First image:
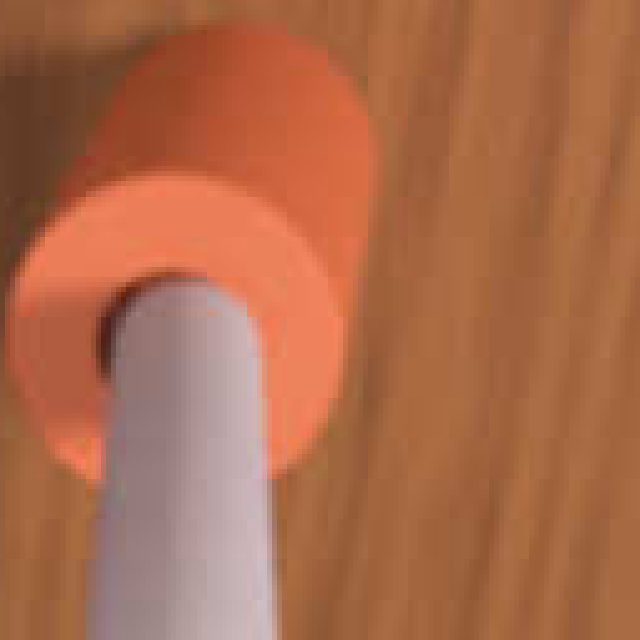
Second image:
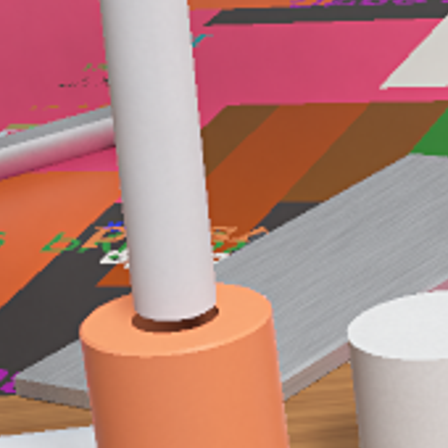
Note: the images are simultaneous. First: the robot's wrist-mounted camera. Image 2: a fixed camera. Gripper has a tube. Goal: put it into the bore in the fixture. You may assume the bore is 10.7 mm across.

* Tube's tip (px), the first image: (186, 355)
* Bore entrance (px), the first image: (172, 347)
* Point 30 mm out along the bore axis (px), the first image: (122, 489)
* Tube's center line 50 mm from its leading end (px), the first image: (181, 603)
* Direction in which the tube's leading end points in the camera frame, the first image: [0.00, -0.46, 0.89]
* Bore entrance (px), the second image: (175, 316)
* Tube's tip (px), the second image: (175, 302)
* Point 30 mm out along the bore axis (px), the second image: (142, 77)
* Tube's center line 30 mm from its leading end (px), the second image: (150, 67)
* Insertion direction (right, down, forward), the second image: [0.14, 0.94, 0.31]
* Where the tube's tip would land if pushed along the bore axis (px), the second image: (177, 319)
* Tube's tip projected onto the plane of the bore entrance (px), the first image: (189, 345)
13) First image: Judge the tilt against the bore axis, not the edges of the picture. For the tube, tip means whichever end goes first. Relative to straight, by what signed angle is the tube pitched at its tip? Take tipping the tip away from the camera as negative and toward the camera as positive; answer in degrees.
-3°
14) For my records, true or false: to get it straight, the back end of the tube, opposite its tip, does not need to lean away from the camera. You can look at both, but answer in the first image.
False
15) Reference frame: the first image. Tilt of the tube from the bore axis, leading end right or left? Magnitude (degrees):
Left, 4°
